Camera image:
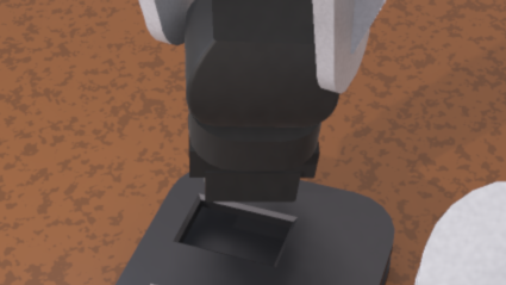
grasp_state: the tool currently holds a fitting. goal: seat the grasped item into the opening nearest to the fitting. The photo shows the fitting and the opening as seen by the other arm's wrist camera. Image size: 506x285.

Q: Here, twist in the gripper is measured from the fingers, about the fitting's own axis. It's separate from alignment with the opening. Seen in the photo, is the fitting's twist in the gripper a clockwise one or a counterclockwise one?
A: It's a counterclockwise twist.

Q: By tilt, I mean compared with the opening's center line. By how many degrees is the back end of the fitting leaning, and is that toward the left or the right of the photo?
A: 6°, toward the right.

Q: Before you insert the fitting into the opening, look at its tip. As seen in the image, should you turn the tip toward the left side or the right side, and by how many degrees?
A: The right side, 6 degrees

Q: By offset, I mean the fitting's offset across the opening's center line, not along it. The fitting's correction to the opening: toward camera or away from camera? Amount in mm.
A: Toward camera, 8.1 mm.

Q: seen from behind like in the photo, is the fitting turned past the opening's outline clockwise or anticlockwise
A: anticlockwise

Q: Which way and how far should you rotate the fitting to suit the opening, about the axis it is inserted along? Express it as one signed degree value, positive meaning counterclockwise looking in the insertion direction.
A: -23°

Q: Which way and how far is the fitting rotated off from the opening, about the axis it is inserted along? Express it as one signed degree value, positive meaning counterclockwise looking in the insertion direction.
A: +23°

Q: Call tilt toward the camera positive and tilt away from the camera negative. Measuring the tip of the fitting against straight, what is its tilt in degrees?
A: -9°

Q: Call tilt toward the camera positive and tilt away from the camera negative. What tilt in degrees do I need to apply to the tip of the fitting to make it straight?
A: +9°

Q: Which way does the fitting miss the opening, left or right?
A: right

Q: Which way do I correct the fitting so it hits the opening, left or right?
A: left

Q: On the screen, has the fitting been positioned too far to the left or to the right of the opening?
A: It has been positioned too far to the right.
